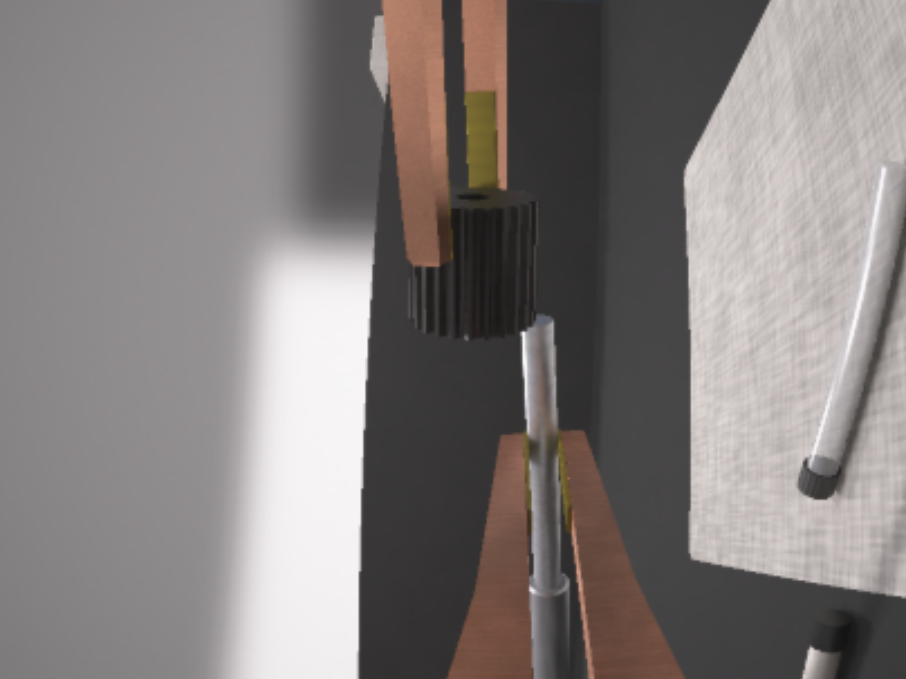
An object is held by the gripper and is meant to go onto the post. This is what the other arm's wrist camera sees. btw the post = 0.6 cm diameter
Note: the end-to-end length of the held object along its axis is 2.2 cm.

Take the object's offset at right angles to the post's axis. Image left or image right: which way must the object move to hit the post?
Image right

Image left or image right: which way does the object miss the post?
Image left

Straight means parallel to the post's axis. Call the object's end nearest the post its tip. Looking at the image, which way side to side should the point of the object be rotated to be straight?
Right

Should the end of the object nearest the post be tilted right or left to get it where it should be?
right

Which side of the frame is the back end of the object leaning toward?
Right
